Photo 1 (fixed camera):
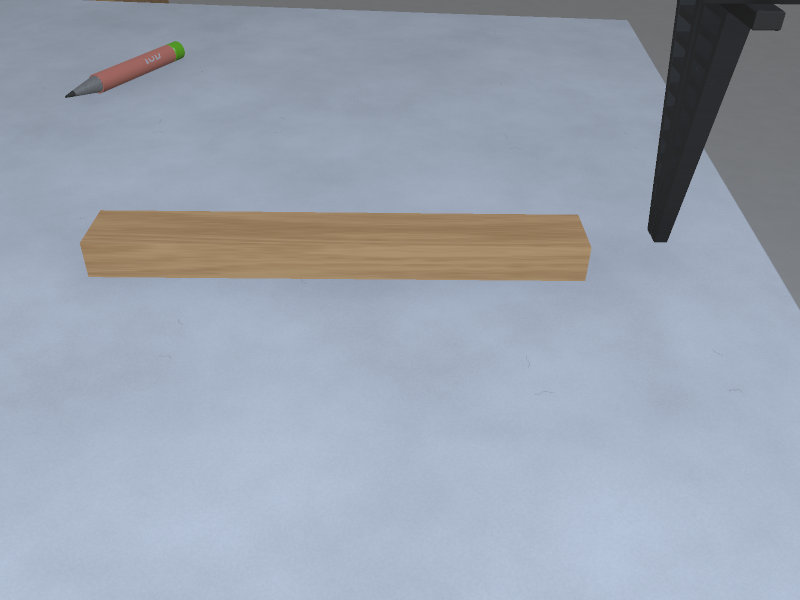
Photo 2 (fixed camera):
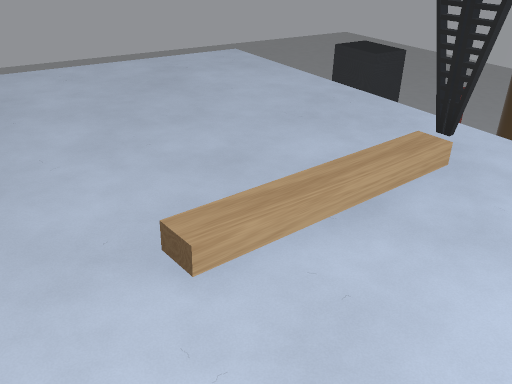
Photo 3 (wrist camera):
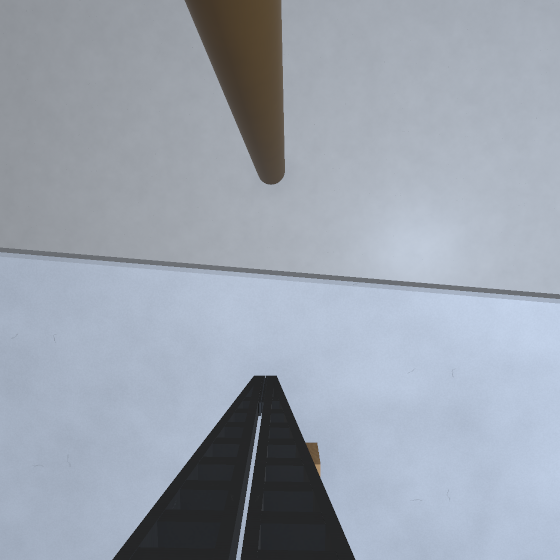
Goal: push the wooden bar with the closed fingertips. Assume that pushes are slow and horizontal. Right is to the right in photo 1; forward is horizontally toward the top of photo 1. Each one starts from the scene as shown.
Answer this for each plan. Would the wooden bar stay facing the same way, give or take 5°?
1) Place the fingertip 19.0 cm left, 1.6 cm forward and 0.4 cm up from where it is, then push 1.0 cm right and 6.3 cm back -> No
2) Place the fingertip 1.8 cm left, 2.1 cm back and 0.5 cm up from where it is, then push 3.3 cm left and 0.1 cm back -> Yes
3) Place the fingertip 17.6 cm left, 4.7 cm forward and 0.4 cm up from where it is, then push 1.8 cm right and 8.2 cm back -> No
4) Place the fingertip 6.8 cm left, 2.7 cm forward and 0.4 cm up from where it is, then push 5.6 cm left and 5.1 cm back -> No
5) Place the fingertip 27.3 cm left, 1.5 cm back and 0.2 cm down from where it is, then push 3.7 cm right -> Yes
